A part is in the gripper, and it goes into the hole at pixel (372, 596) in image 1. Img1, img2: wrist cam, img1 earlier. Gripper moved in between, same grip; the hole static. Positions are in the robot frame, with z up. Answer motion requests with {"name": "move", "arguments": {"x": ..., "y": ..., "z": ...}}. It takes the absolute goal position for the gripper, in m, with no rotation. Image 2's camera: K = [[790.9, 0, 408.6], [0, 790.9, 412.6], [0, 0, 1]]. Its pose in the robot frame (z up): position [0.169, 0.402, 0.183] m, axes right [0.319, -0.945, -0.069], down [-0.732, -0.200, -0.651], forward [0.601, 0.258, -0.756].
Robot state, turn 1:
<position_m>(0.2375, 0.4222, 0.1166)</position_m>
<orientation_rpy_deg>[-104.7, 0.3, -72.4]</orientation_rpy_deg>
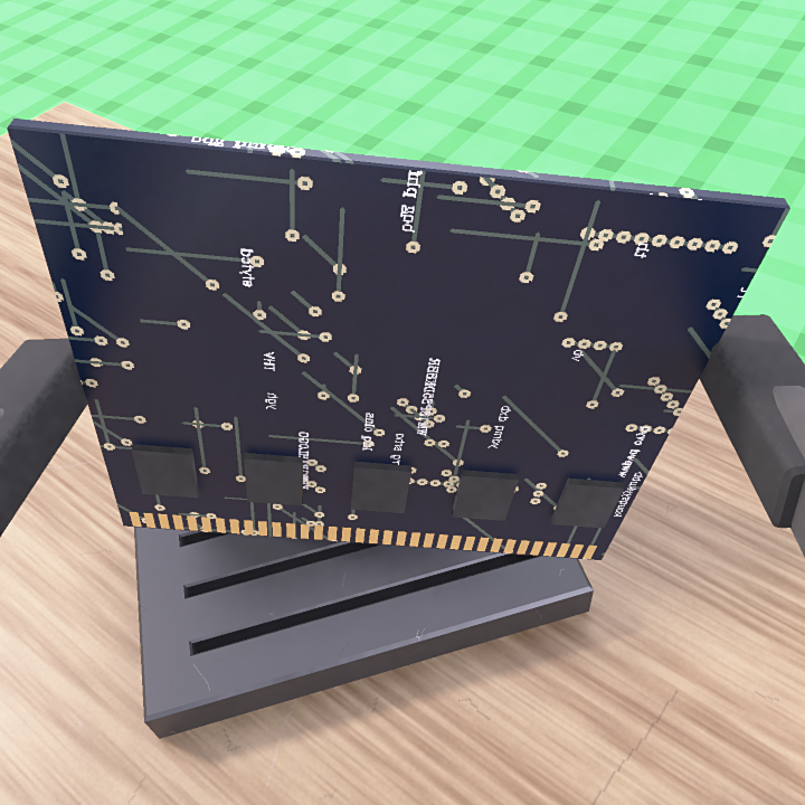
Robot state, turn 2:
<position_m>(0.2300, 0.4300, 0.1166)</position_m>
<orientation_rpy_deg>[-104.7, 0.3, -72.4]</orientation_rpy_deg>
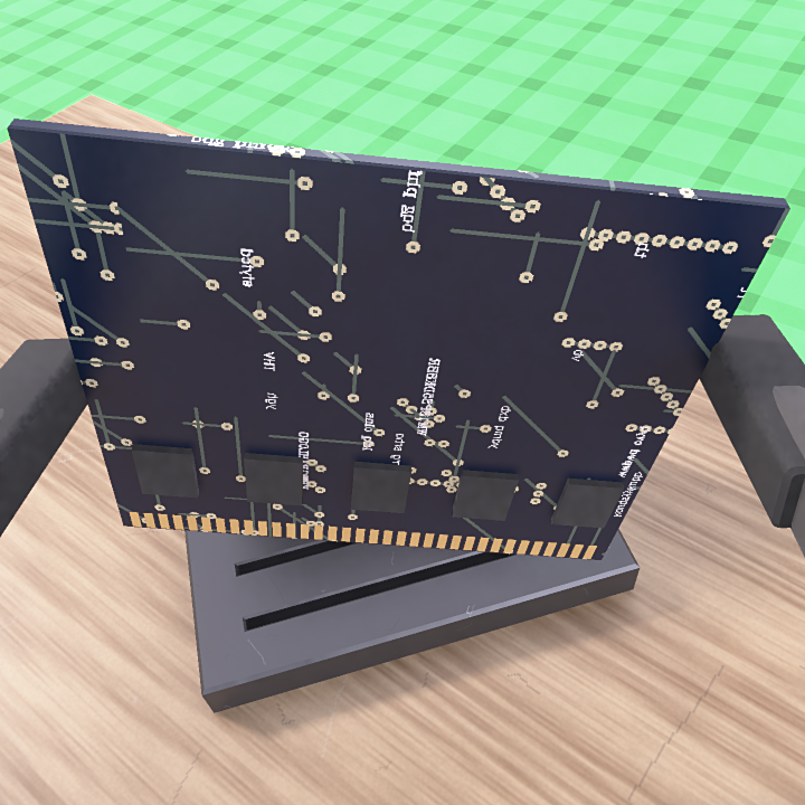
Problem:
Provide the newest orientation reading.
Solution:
[-104.7, 0.3, -72.4]
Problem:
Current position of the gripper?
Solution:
(0.2300, 0.4300, 0.1166)
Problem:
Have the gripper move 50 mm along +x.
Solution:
{"name": "move", "arguments": {"x": 0.2800, "y": 0.4300, "z": 0.1166}}
